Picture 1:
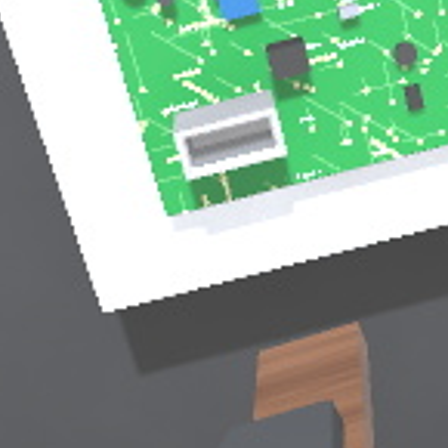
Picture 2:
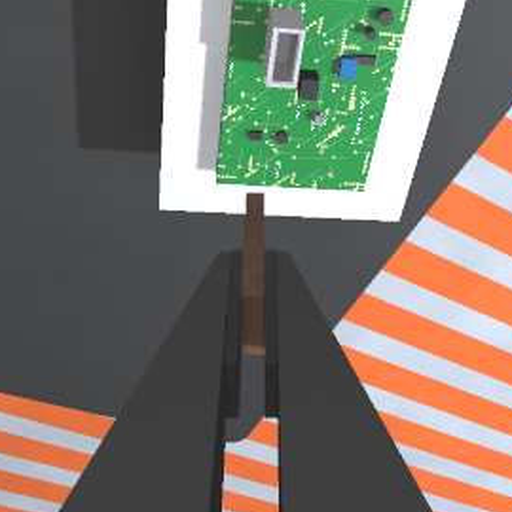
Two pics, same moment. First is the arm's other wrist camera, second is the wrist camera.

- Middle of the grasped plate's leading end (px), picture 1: [313, 348]
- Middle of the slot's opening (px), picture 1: [230, 144]
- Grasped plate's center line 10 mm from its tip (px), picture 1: [312, 385]
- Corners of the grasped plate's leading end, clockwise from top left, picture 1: [259, 351], [357, 321], [367, 345], [269, 374]
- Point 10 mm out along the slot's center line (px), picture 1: [232, 158]
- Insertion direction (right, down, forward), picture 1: [-0.10, -0.37, 0.92]
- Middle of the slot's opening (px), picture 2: [285, 59]
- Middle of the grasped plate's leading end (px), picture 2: [255, 219]
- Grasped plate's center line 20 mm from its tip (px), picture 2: [254, 268]
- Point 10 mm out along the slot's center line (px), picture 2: [287, 73]
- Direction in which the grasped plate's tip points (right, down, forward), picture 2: [0.00, -0.47, 0.88]
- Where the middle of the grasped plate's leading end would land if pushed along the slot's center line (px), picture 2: [244, 75]
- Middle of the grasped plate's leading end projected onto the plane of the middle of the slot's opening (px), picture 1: [280, 192]
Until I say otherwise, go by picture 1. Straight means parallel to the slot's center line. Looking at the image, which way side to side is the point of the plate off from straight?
Right
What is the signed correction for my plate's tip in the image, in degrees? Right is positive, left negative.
-6°
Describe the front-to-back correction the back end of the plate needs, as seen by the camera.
Leaning toward the camera
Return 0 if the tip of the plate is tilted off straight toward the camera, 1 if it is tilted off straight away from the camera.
0
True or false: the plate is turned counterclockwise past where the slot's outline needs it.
True
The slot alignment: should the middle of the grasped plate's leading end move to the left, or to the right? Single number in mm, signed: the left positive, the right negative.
+8.8
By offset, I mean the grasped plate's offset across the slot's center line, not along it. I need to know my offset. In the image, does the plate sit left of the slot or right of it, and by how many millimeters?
Right of it, 8.8 mm
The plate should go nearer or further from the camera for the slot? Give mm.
Nearer, 12.3 mm.
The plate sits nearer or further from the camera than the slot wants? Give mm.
Further, 12.3 mm.
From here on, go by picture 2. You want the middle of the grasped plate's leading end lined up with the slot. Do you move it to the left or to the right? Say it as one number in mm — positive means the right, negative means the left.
+14.5
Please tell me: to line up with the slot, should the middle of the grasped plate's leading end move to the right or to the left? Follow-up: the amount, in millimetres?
14.5 mm right
